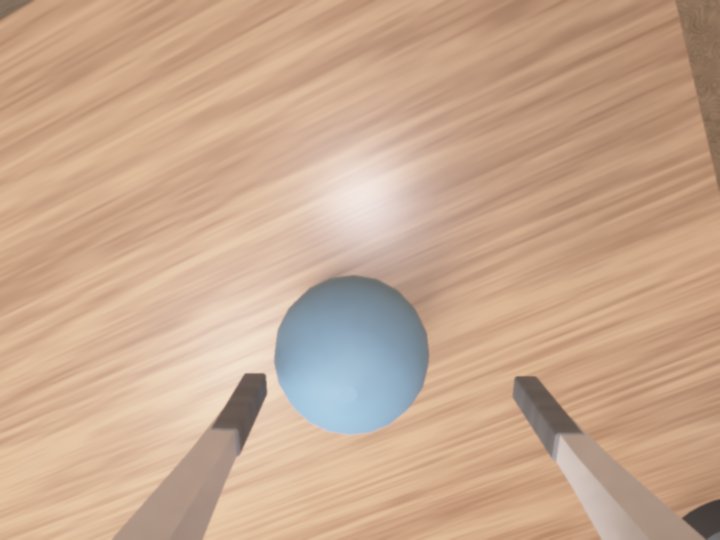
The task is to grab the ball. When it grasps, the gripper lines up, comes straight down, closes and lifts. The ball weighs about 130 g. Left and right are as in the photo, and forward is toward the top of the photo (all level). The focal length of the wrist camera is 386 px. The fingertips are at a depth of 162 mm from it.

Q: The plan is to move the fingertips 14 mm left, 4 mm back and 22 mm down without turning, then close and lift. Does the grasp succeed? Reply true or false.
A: true
